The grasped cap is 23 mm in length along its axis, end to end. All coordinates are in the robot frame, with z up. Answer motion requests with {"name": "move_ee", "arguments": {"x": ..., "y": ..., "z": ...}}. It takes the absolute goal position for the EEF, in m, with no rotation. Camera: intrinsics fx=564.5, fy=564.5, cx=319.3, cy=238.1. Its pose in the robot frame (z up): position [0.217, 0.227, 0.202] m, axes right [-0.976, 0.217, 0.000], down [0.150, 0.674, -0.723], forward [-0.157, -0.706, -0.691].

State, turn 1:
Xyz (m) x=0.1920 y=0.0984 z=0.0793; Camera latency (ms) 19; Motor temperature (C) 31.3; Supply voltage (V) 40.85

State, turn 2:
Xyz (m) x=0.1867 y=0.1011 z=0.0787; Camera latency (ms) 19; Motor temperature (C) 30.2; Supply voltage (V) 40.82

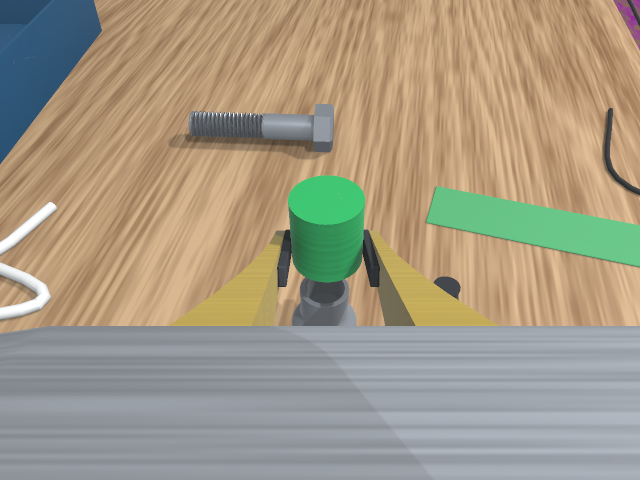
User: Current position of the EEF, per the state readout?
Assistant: x=0.1867 y=0.1011 z=0.0787

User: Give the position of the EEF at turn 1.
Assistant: x=0.1920 y=0.0984 z=0.0793

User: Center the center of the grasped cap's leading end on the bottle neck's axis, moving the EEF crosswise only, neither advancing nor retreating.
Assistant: {"name": "move_ee", "arguments": {"x": 0.1873, "y": 0.1003, "z": 0.0787}}
